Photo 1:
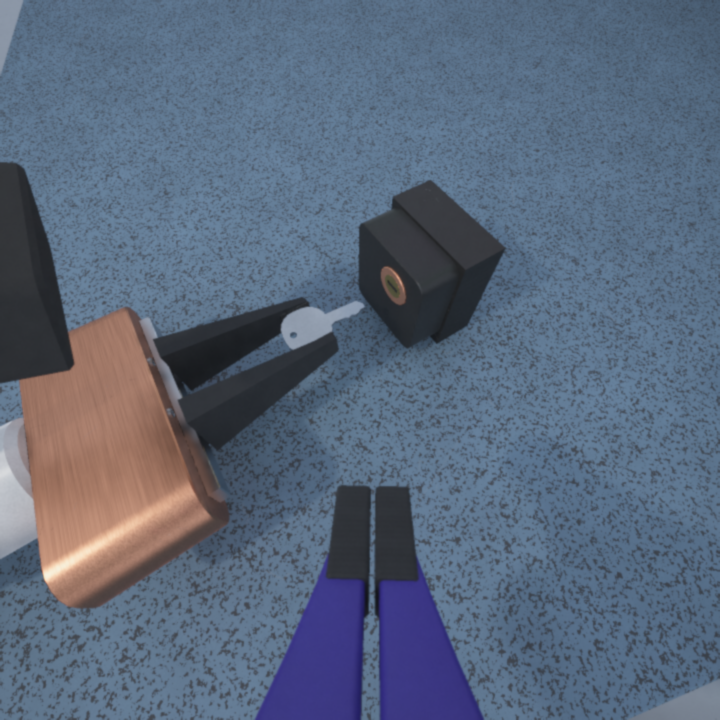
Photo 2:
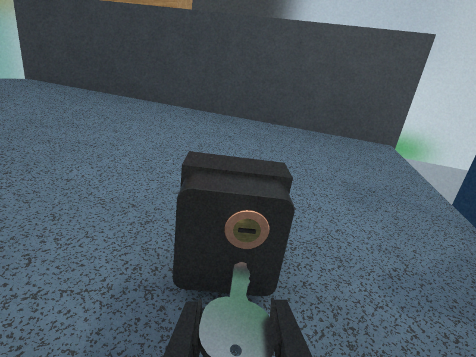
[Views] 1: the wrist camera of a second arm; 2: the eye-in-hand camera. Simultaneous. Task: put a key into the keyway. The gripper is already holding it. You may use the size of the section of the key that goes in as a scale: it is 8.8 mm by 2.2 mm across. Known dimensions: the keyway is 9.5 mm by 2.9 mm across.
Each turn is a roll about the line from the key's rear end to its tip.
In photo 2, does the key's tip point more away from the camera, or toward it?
away
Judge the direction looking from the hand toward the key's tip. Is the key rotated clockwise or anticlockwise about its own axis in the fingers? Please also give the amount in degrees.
clockwise, 13 degrees
